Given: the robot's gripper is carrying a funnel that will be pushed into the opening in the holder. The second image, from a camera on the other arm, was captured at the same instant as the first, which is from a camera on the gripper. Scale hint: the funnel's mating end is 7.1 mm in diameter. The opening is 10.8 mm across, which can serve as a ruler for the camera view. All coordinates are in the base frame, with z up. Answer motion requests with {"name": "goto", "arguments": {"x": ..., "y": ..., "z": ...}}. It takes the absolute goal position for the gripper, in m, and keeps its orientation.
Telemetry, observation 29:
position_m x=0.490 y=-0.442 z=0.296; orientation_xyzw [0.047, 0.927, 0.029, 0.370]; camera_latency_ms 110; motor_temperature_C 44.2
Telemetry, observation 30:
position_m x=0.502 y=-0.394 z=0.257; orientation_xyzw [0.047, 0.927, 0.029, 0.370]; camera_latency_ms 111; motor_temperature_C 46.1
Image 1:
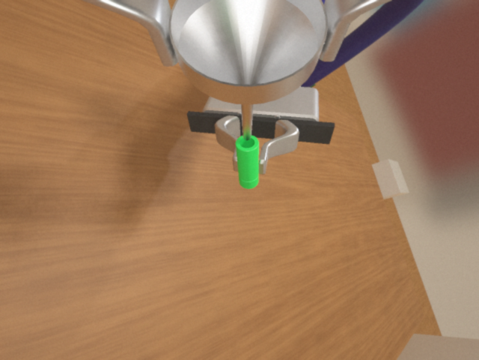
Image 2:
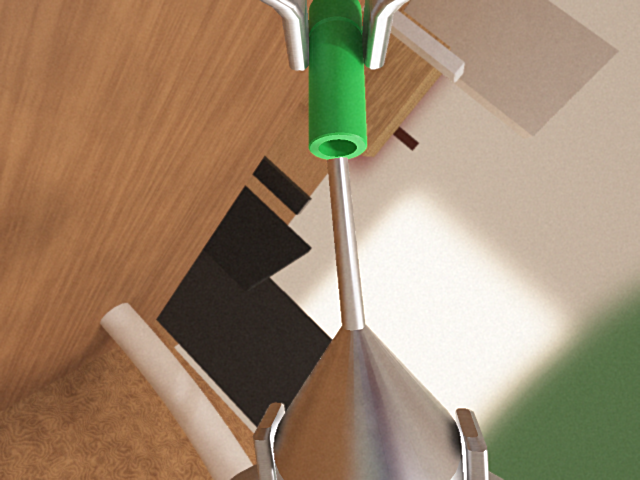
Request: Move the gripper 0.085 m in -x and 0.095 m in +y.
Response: {"name": "goto", "arguments": {"x": 0.417, "y": -0.299, "z": 0.257}}
